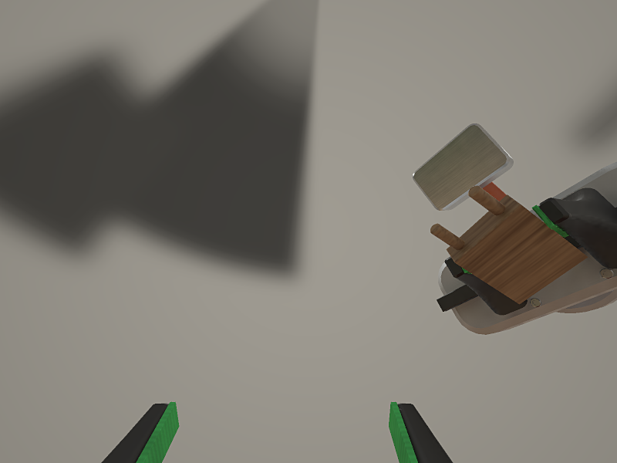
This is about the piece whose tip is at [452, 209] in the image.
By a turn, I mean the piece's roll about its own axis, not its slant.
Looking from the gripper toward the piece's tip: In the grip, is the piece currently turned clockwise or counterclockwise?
Clockwise
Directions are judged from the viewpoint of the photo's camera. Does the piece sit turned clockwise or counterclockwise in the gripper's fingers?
Counterclockwise
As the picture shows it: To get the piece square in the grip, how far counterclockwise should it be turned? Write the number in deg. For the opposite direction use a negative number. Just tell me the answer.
-11
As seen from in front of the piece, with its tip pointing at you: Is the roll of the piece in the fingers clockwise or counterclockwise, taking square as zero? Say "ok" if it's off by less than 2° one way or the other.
Counterclockwise
